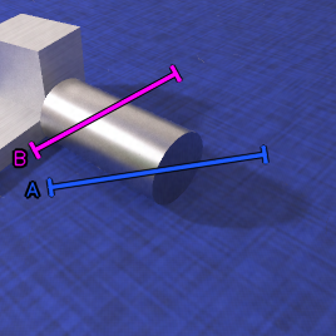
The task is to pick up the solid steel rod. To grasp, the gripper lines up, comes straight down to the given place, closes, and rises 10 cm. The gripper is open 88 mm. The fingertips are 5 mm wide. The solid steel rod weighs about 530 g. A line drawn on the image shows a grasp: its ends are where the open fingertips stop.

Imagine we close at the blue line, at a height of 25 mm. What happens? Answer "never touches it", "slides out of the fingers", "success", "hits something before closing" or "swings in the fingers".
slides out of the fingers
